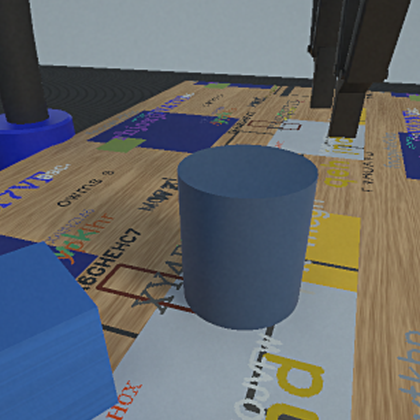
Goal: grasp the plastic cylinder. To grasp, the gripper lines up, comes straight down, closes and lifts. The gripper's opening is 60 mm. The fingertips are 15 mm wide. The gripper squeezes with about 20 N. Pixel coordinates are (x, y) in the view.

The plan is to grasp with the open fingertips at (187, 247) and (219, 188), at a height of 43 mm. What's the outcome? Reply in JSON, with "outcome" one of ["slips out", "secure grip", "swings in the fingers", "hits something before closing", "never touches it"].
{"outcome": "secure grip"}
